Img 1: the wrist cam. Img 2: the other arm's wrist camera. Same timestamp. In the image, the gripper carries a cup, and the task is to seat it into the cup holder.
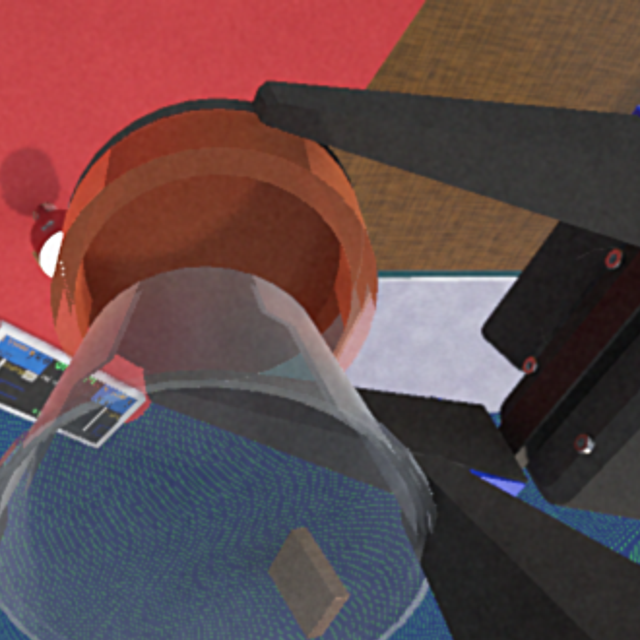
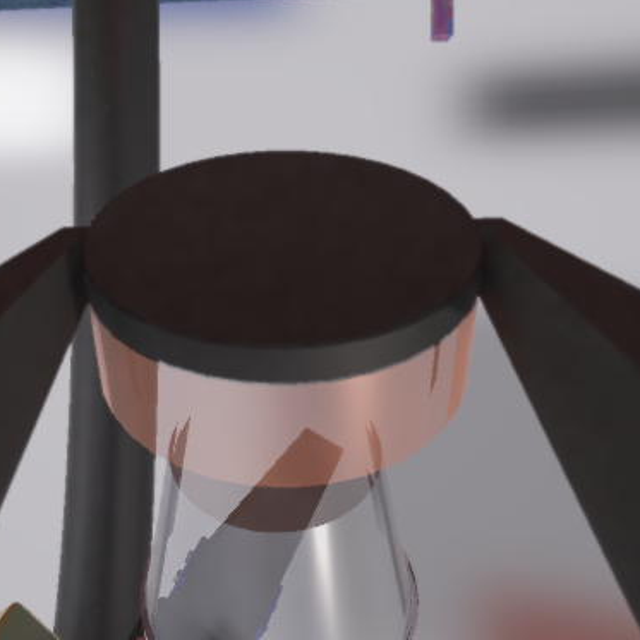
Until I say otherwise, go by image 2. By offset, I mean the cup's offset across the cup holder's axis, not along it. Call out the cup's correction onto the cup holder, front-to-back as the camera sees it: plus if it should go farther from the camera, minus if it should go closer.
-3.0 mm

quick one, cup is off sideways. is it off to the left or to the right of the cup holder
to the left

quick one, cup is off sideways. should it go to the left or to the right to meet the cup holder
to the right
